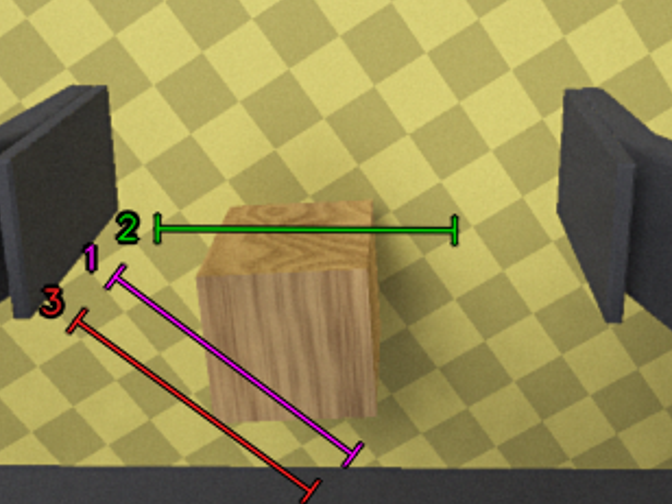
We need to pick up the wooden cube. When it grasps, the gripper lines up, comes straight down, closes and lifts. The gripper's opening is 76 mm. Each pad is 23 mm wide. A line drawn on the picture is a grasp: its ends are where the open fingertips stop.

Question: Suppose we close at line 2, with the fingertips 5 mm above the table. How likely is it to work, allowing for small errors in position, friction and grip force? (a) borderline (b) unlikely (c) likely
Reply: c
